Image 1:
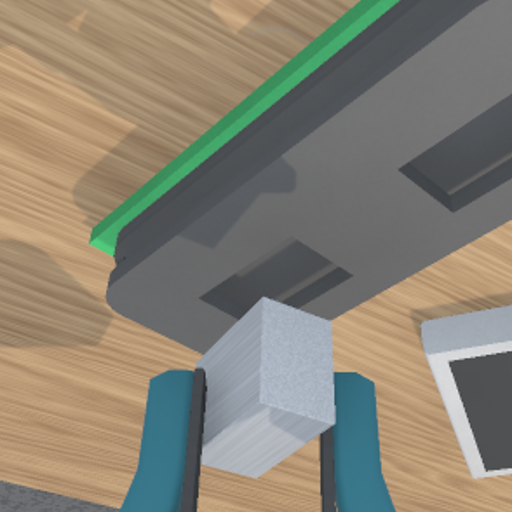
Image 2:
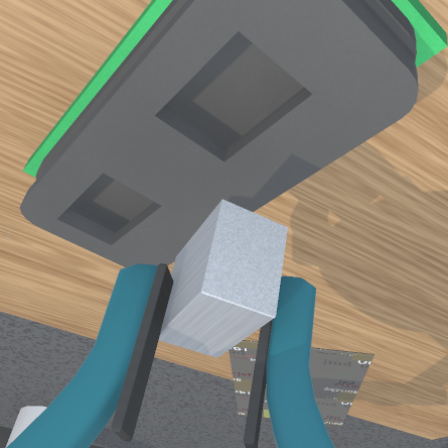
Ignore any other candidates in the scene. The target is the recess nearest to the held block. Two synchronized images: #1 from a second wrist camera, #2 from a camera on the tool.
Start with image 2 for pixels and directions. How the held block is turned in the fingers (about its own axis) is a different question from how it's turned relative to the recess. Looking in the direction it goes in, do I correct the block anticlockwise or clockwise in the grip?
anticlockwise
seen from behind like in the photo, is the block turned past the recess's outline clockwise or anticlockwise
anticlockwise
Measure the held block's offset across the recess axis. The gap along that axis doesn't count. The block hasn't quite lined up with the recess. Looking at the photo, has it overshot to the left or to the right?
It has overshot to the right.
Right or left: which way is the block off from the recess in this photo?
It's off to the right.
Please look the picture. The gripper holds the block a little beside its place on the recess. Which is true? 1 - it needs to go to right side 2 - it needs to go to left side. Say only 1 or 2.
2
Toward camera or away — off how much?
14 mm away from the camera.
